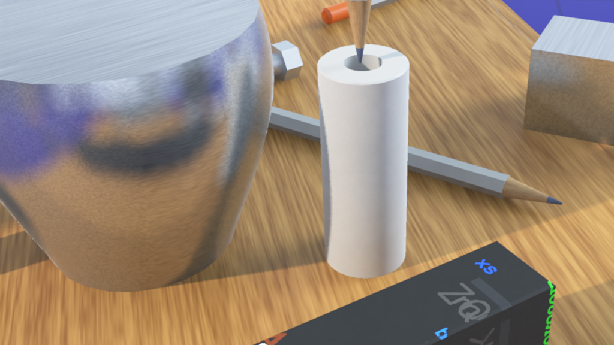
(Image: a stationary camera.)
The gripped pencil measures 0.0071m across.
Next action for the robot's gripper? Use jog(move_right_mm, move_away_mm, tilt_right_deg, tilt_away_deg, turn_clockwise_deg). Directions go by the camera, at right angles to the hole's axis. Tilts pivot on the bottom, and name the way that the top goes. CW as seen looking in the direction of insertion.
jog(0.7, 0.3, 0, 0, 0)
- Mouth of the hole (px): (363, 62)
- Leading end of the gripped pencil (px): (360, 62)
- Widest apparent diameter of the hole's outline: 39 px
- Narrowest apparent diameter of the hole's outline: 17 px
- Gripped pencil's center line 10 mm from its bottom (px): (359, 23)
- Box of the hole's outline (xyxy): [343, 54, 382, 71]
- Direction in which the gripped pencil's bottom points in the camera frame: [0.05, 0.84, 0.54]
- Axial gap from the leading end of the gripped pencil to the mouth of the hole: 0.2 mm
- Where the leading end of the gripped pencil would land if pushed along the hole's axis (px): (360, 63)
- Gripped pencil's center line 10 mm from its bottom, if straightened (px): (359, 23)
